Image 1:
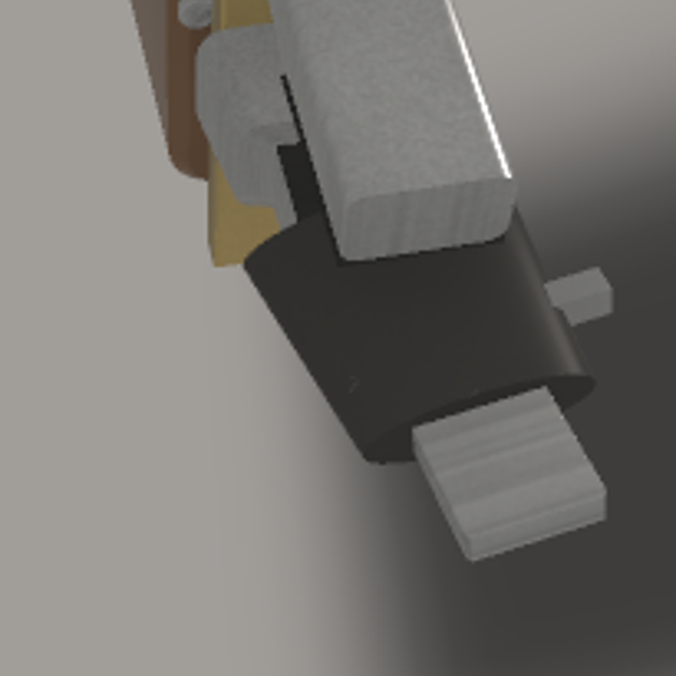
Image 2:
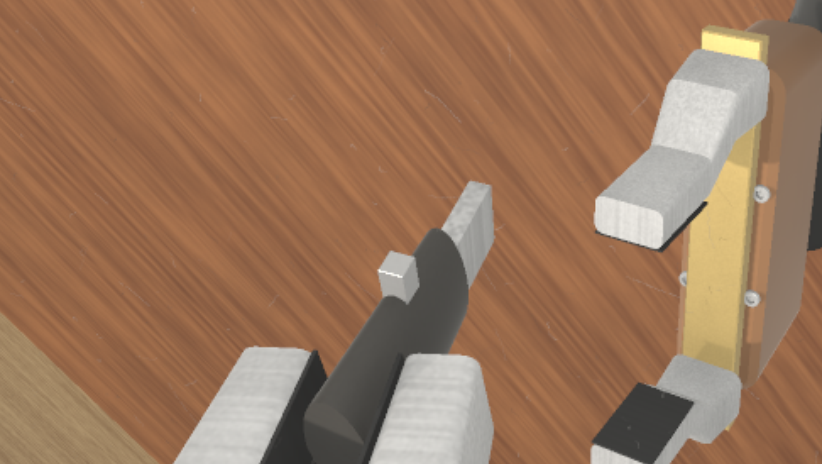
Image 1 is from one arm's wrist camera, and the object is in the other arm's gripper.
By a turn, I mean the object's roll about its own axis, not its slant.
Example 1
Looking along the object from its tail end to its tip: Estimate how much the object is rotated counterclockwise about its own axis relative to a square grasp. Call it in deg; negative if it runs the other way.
-6
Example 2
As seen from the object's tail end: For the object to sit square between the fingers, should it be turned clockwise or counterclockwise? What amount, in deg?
counterclockwise, 6 degrees
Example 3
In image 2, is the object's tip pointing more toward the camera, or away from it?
away
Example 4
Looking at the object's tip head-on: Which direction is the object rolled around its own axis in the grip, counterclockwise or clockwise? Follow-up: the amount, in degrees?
counterclockwise, 6 degrees
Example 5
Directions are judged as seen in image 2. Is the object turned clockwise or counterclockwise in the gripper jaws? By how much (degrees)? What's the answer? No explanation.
clockwise, 6 degrees
